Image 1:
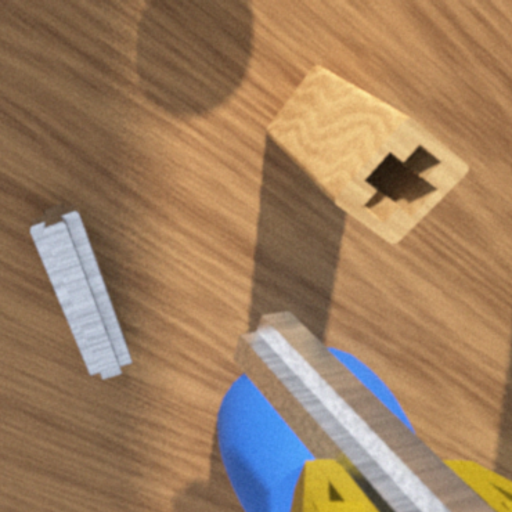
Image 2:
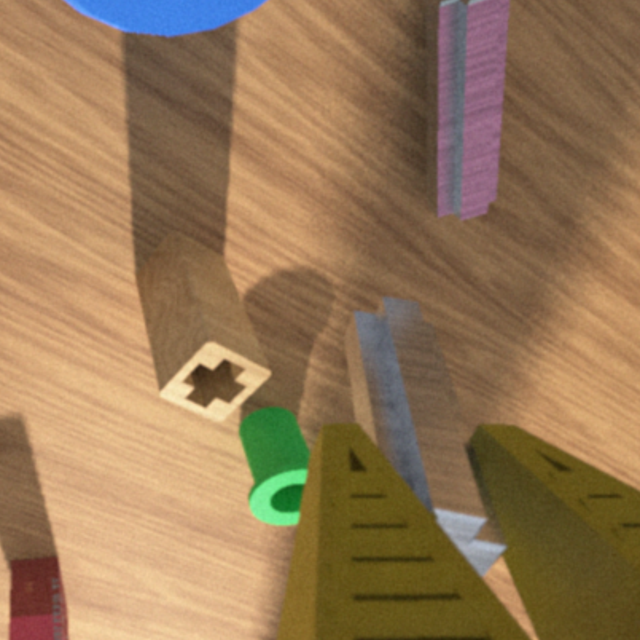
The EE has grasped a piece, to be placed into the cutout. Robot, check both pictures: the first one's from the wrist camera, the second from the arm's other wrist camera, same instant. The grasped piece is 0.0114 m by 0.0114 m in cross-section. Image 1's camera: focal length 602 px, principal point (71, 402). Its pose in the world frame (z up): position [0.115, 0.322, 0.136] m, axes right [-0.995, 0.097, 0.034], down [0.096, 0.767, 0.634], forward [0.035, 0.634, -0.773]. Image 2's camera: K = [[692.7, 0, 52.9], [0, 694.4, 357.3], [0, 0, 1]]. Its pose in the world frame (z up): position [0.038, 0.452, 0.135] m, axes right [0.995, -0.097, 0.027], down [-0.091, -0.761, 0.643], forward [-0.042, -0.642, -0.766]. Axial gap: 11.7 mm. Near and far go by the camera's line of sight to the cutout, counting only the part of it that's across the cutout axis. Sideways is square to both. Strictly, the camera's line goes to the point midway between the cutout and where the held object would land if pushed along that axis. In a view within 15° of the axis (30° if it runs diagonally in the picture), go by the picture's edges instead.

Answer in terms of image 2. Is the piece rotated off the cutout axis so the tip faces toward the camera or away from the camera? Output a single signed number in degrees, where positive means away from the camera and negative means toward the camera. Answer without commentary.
11
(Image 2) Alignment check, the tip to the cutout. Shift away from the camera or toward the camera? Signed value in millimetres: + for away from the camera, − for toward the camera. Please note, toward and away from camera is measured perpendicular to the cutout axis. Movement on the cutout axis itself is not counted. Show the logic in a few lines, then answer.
Image 2: tip at (386, 328), cutout at (214, 384)
Image 1: tip at (264, 339), cutout at (400, 185)
Let g be the gap along the axis, d the offset away from image 2's camera, and s the offset to the right in image 2
s ≈ 29.1 mm
In image 2 it looks -1.0 mm out along the axis: 0.7 g + 0.71 d - 0.11 s = -1.0
In image 1 it looks 1.0 mm out along the axis: 0.57 g - 0.72 d - 0.4 s = 1.0
Solving: g = 11.6 mm, d = -8.4 mm
=> 8.4
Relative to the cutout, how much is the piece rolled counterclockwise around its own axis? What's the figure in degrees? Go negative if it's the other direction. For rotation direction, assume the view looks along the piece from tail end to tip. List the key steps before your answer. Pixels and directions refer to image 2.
Across its tip, its midline runs from (352, 322) to (421, 334)
Matched to the cutout, that would run from (361, 310) to (411, 346)
So it's rolled about 29° counterclockwise
=> 29
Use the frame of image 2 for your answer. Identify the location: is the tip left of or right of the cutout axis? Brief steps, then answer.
Tip at (386, 328), cutout at (214, 384)
Gap along the axis ≈ 11.7 mm
Pushed straight in, it lands at (359, 286)
Its miss has a component of 171.8 px right
Scale that way ≈ 5.9 px/mm
Offset = 171.8 / 5.9 = 29.1 mm
=> Right
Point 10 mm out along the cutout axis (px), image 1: (431, 209)
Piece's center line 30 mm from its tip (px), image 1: (382, 468)
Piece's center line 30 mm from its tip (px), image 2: (418, 463)
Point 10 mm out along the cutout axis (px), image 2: (226, 422)
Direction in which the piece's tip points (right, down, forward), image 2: [0.25, -0.58, 0.78]
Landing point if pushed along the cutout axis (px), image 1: (246, 304)
